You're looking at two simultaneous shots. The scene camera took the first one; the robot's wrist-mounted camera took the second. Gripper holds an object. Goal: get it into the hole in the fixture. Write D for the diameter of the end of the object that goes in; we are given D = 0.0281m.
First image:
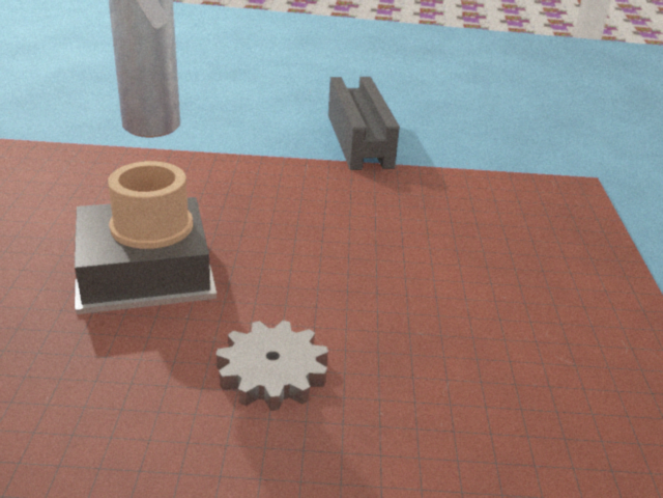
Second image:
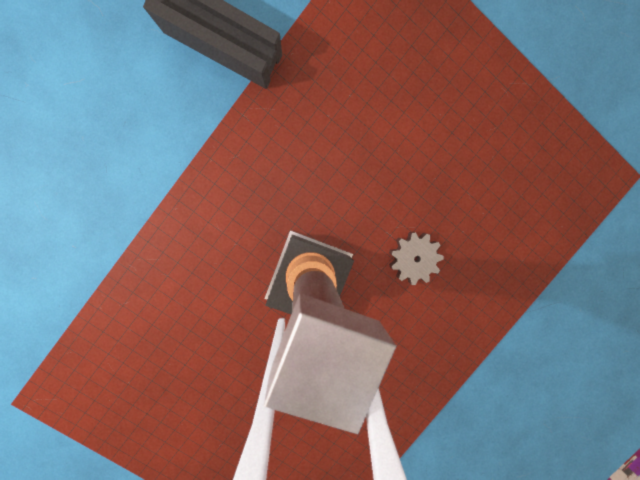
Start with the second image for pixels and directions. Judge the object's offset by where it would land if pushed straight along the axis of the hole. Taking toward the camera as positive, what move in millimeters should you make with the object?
-5 mm
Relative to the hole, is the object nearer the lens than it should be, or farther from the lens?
Nearer
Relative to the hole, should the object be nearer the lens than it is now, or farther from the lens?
Farther
